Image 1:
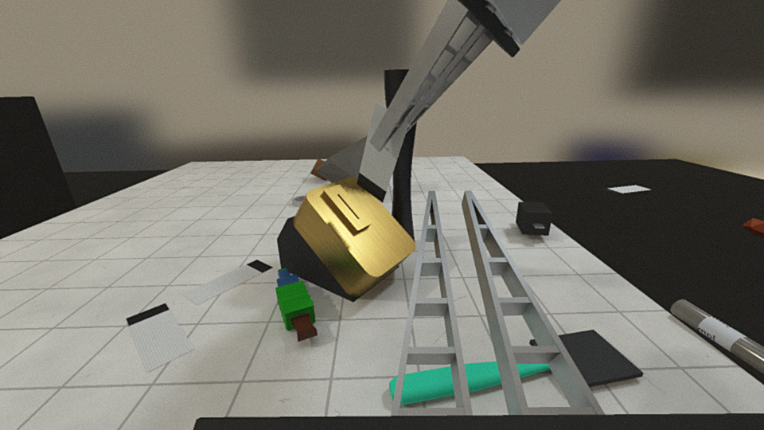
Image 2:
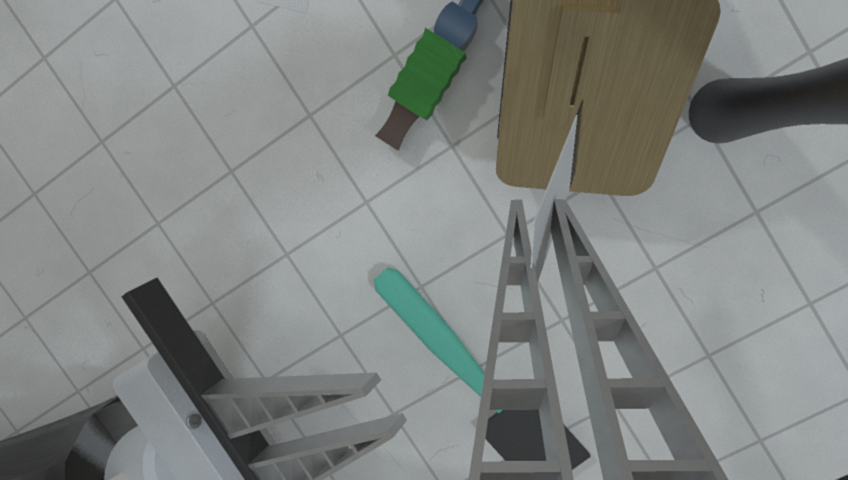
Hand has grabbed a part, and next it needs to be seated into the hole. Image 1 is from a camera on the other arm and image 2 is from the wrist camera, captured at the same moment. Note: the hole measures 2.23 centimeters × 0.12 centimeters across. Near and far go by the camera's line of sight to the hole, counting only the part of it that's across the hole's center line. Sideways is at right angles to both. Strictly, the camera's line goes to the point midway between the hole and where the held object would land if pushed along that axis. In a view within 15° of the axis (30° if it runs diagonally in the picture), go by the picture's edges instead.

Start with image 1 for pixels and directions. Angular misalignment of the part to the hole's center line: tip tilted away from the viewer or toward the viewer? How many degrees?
away, 8.7 deg
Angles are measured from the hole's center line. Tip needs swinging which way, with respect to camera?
Toward the camera.
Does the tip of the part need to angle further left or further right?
Further left
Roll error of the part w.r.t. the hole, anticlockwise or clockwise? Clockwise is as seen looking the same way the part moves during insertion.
anticlockwise
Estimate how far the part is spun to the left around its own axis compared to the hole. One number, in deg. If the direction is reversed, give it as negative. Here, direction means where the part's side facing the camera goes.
-5.9
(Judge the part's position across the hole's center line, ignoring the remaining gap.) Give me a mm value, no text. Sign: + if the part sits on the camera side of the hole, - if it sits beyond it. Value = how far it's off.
2
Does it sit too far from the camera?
No.
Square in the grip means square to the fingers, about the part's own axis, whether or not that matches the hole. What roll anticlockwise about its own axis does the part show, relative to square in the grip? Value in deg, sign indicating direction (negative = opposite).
3.3
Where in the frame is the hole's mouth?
(348, 206)
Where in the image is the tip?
(369, 193)
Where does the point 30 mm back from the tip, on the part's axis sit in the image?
(379, 156)
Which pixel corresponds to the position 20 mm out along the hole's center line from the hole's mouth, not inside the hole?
(361, 187)
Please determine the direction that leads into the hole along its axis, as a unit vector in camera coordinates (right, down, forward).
[-0.49, 0.60, 0.63]
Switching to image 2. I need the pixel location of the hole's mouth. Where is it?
(578, 73)
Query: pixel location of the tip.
(578, 137)
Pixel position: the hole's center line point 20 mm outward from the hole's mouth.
(582, 113)
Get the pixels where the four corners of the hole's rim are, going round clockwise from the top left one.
(584, 37), (588, 37), (573, 106), (569, 105)
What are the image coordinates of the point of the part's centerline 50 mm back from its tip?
(540, 241)
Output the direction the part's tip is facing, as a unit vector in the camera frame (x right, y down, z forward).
[0.37, -0.57, 0.74]
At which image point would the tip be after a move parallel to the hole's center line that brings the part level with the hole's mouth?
(575, 93)
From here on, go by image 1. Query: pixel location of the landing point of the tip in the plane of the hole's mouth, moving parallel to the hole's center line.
(354, 213)
